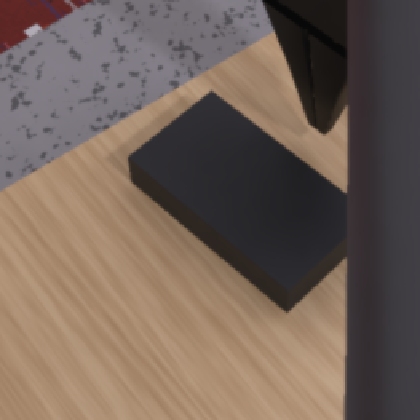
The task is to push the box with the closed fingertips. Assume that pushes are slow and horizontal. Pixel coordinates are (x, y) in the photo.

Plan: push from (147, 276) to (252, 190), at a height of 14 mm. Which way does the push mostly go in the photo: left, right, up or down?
right

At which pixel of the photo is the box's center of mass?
(247, 197)

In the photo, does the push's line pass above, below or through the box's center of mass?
Through it

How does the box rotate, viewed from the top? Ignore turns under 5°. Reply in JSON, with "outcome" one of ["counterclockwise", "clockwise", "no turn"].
{"outcome": "no turn"}
